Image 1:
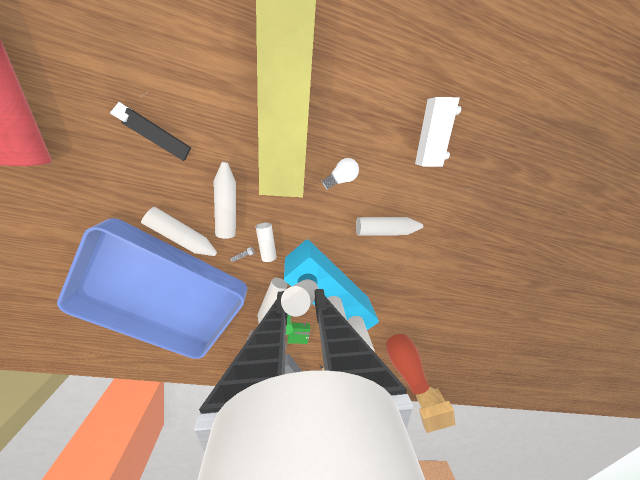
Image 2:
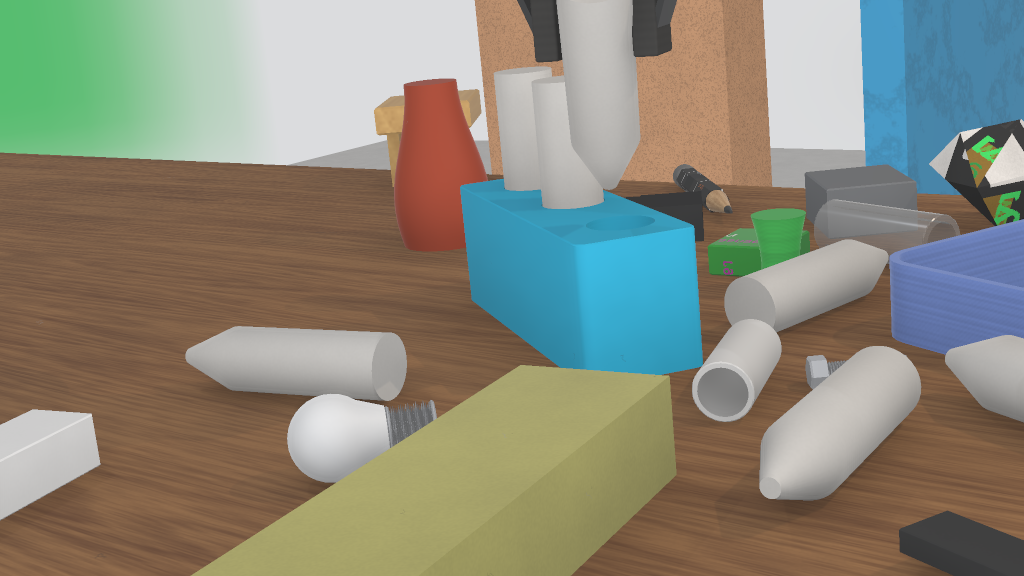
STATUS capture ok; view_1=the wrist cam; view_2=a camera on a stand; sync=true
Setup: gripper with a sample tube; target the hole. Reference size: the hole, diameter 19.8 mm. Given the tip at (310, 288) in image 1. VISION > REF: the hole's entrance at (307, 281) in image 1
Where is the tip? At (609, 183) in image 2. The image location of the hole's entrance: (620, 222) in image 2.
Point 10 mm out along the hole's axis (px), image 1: (308, 288)
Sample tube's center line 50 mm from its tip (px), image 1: (301, 296)
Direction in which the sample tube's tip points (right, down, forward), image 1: [0.12, 0.09, 0.99]
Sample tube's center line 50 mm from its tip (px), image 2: (597, 43)
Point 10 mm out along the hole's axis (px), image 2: (617, 188)
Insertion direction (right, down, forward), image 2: [0.09, 0.97, 0.24]
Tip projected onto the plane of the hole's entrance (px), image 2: (612, 223)
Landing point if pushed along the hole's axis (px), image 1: (309, 280)
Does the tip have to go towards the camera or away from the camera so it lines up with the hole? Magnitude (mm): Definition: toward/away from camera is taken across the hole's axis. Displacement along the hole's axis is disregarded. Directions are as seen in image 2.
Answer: Away, 0.3 mm
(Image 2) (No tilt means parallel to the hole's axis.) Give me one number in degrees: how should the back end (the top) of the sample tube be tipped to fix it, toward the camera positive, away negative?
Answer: -32.8°
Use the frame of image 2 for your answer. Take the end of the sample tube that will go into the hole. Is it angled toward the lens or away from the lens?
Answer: Away from the lens
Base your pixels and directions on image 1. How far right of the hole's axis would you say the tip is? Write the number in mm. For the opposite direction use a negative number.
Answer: 2.1
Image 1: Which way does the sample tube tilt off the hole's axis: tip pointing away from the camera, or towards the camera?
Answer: Away
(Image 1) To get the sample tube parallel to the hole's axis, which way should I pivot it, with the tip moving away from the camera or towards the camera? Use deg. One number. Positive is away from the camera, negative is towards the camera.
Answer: -31.7
